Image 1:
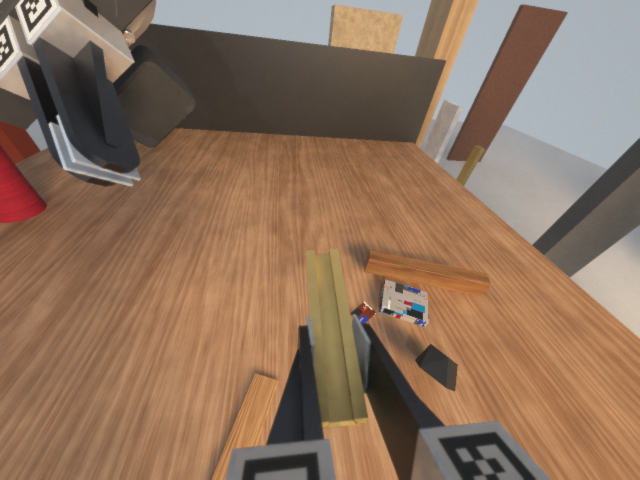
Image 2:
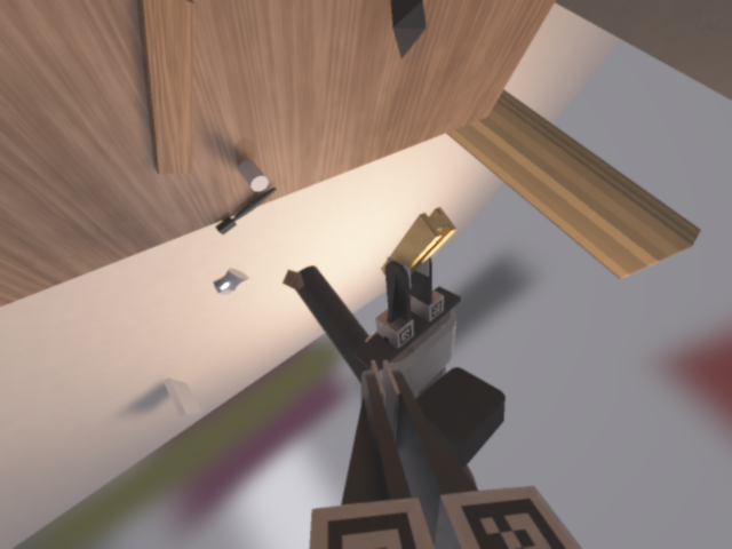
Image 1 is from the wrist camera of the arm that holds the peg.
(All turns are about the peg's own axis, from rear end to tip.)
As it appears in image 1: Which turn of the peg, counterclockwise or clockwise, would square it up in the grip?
Clockwise

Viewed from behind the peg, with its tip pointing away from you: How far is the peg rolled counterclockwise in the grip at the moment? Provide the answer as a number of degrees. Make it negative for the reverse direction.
7
